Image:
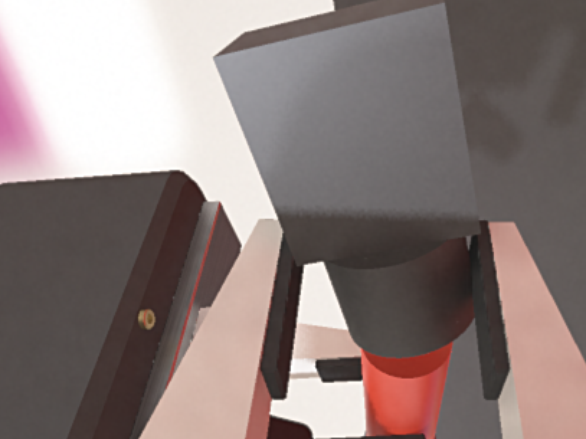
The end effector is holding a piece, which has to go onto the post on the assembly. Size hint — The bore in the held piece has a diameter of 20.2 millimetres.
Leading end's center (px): (412, 312)
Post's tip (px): (406, 336)
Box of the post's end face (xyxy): [360, 299, 452, 378]
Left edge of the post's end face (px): (360, 333)
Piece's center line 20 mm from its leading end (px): (385, 214)
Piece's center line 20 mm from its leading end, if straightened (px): (418, 235)
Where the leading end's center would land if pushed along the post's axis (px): (409, 351)
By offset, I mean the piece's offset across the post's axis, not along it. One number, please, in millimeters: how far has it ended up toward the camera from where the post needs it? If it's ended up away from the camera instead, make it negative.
+3.4 mm
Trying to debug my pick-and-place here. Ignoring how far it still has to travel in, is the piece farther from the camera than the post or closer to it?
Closer
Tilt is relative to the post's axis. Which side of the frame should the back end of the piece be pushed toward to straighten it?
Right
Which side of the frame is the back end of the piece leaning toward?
Left
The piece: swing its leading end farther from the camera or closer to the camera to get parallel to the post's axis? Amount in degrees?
16° farther
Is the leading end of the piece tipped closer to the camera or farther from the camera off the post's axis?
Closer
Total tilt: 22°
